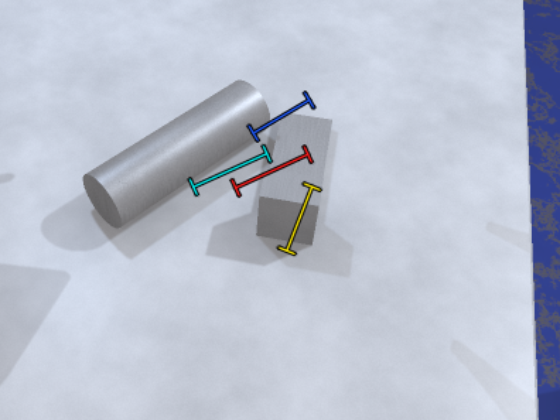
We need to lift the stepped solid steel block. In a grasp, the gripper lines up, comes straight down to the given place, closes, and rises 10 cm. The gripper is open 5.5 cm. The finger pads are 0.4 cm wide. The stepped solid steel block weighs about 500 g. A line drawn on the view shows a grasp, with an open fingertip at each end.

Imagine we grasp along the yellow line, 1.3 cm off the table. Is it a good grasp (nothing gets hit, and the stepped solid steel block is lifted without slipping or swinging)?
Yes.
